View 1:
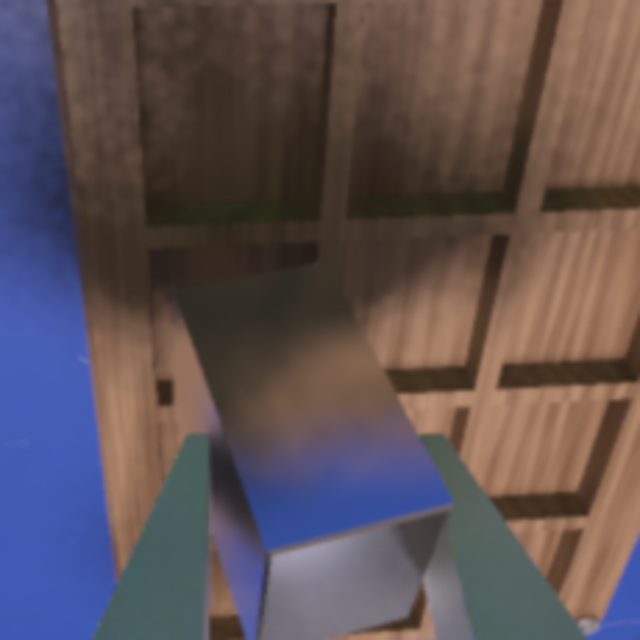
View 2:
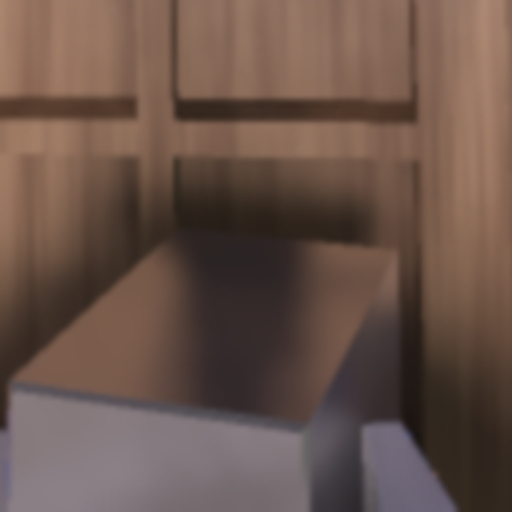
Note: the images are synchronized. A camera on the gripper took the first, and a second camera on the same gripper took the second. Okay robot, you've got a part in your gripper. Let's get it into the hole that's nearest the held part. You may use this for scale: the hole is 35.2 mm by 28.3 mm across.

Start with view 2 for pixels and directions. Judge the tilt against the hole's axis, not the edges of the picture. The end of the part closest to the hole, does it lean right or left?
It leans right.
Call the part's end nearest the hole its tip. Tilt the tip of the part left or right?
Left
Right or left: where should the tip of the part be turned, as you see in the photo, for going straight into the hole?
left
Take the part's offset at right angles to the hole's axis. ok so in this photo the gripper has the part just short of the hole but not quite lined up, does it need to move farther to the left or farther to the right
farther to the right
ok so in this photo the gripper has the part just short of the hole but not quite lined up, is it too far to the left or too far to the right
too far to the left
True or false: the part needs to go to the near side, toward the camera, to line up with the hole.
True
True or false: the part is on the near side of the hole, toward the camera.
False
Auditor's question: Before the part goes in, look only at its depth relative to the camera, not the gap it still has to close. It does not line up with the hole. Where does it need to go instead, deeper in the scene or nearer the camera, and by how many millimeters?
Nearer the camera, 4 mm
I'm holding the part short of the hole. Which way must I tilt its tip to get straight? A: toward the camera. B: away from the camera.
A
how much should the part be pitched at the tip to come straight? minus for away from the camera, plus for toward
+10°
